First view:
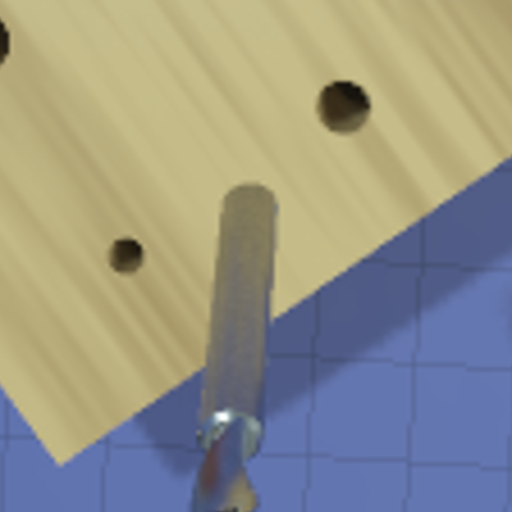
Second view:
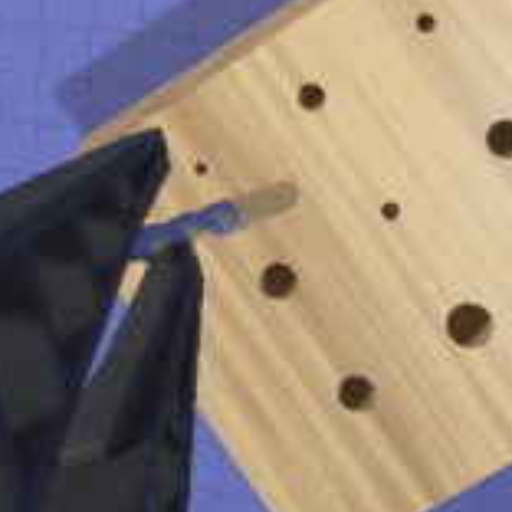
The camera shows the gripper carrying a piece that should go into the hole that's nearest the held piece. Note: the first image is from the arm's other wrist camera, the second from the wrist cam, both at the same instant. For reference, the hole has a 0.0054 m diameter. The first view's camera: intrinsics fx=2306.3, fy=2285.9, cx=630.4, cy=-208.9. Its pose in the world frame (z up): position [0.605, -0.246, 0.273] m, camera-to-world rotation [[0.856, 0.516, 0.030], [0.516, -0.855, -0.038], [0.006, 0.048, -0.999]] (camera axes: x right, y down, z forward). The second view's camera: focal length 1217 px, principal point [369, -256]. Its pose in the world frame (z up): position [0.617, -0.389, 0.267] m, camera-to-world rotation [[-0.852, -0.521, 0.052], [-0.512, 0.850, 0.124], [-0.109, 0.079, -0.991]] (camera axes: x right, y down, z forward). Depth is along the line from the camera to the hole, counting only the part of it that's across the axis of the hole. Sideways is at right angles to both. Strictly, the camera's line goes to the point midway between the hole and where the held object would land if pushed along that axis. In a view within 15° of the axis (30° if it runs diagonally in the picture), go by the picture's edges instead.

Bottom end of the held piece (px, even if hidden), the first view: [249, 204]
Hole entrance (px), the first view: [342, 107]
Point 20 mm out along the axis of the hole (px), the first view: [316, 147]
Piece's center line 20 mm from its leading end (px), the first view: [238, 347]
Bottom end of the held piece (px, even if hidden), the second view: [286, 195]
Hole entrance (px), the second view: [311, 97]
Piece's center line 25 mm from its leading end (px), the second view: [237, 213]
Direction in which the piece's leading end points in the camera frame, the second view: [0.20, 0.25, 0.95]
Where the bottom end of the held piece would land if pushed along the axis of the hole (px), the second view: [325, 97]
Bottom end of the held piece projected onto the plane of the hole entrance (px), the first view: [316, 108]

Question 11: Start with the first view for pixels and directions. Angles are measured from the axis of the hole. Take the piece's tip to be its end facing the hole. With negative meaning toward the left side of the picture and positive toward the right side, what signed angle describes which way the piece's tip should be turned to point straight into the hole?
+5.9°

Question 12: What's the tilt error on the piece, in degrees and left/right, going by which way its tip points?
5.9° left

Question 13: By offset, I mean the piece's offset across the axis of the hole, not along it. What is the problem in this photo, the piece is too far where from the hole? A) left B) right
A

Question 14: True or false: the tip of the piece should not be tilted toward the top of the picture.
True

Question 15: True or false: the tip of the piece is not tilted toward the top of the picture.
False

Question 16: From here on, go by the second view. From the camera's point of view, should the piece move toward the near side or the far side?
Toward the far side.

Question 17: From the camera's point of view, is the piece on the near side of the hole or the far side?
The near side.
